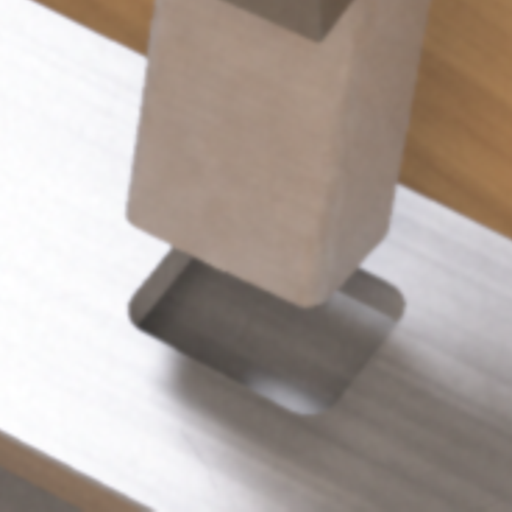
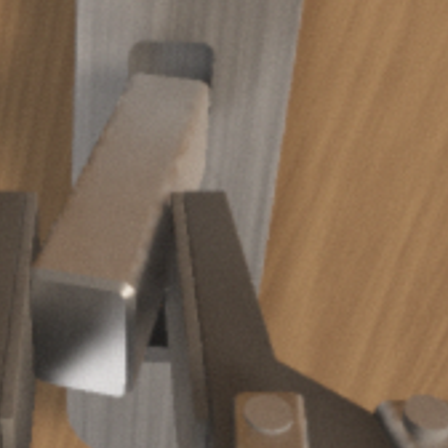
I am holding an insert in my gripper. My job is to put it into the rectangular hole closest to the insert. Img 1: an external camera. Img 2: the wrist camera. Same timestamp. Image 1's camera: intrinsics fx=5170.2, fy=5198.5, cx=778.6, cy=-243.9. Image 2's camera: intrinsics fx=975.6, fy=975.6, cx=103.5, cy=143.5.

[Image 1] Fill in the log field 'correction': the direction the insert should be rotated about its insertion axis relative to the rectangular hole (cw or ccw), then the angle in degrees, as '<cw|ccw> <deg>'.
cw 2
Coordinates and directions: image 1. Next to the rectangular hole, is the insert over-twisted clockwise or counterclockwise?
counterclockwise
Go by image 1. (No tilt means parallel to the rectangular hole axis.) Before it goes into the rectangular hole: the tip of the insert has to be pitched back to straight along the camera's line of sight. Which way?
Away from the lens
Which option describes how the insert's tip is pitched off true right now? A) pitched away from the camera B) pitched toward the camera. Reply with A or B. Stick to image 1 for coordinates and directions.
B
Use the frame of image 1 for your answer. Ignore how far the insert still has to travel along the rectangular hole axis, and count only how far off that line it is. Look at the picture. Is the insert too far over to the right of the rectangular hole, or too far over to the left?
left
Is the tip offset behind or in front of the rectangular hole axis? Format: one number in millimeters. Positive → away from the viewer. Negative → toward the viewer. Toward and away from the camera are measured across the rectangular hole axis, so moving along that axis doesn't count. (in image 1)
1.1
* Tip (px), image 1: (255,230)
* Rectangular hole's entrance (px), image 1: (266,307)
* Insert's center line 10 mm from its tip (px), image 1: (271,132)
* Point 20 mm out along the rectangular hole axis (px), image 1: (264,151)
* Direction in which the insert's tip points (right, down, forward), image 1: [-0.18, 0.82, 0.55]
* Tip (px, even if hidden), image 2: (168,123)
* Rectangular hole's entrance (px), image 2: (168,92)
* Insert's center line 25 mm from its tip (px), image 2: (134,204)
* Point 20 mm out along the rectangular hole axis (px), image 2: (175,152)
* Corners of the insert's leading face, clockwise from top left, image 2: (135,75), (205,83), (200,169), (134,160)
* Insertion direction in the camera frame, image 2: [0.00, -0.51, 0.86]
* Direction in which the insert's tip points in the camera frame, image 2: [0.25, -0.49, 0.83]
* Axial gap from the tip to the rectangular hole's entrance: 8.7 mm
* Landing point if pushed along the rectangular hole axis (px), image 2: (165,99)
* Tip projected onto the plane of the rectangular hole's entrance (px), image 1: (256,296)
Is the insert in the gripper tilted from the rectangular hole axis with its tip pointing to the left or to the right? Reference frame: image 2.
Right
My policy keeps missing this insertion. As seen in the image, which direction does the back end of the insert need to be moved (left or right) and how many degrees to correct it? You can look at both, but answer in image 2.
Right, 14 degrees
